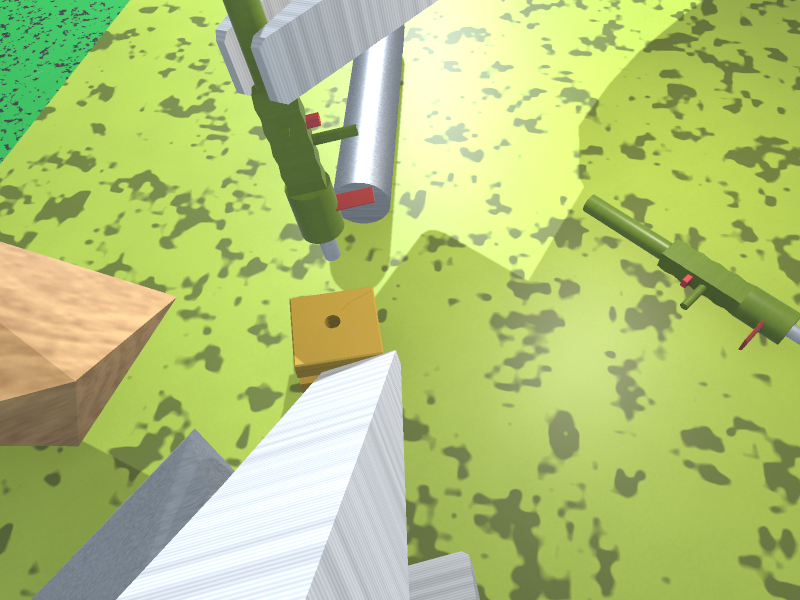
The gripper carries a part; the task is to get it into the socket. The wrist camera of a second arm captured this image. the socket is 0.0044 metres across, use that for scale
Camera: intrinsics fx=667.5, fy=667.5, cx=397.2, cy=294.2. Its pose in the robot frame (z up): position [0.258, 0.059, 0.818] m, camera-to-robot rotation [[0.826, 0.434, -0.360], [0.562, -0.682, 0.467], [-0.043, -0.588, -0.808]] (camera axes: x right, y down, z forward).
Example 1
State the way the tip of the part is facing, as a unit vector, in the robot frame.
[0.14, 0.02, -0.99]
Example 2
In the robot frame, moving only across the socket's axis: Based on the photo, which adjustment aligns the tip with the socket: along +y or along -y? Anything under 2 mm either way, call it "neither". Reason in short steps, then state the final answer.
Move right ≈ -3.6 mm, along [0.68, 0.73, 0.00]
Move to the far side ≈ -3.9 mm, along [-0.73, 0.68, 0.00]
y: -3.6 × 0.73 + -3.9 × 0.68 = -5.3 mm
Answer: -y
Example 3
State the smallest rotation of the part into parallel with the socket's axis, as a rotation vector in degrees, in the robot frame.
[-1, 8, 0]
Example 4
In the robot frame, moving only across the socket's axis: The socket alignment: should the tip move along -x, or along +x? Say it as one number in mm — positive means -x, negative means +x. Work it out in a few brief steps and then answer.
Move right ≈ -3.6 mm, along [0.68, 0.73, 0.00]
Move to the far side ≈ -3.9 mm, along [-0.73, 0.68, 0.00]
x: -3.6 × 0.68 + -3.9 × -0.73 = 0.4 mm
Answer: -0.4
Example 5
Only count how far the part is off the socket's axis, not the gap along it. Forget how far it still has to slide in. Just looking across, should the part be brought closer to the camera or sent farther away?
closer
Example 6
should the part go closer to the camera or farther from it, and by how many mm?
closer to the camera, 3.9 mm
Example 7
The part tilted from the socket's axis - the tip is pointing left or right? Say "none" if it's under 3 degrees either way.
right
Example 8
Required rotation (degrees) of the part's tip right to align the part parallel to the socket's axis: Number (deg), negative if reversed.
-6
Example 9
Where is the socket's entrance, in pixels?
[332, 321]
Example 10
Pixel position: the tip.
[332, 255]
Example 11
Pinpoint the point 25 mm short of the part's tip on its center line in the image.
[305, 180]
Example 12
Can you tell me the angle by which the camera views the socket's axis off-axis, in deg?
35 degrees
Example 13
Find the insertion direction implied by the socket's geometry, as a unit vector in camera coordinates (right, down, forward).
[0.04, 0.59, 0.81]
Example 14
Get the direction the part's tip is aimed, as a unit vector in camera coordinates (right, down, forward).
[0.17, 0.63, 0.76]
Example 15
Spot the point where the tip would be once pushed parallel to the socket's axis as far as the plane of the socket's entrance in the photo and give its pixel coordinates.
[342, 307]
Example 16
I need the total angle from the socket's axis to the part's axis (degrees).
8 degrees
